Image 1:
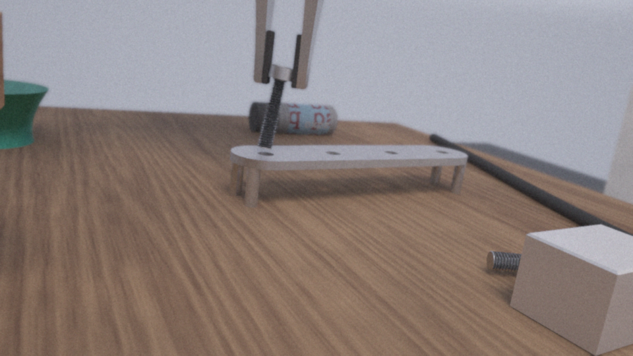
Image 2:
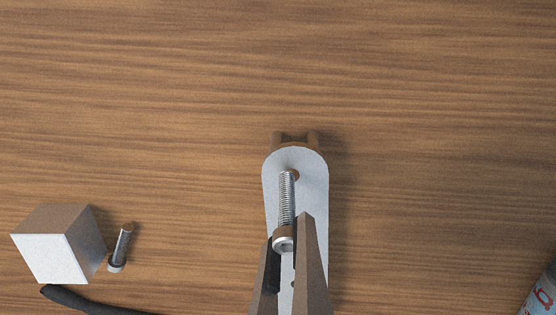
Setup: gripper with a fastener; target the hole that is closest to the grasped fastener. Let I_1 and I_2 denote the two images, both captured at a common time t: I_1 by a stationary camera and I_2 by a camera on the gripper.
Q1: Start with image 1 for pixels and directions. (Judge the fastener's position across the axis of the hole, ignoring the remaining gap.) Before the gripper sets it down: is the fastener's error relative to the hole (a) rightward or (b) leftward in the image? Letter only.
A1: b
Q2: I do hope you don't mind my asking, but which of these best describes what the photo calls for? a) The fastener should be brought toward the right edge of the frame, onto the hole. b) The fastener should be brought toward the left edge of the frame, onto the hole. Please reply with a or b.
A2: a
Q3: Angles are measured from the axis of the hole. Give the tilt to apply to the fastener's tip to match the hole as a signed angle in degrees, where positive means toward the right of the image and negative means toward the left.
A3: +7.1°
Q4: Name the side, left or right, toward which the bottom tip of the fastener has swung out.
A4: left
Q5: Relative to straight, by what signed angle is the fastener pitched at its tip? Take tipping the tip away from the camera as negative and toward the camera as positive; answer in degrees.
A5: +5.6°
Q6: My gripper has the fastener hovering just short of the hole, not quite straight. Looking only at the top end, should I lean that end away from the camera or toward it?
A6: Toward the camera.
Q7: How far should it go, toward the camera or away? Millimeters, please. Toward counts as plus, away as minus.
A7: -2.2 mm
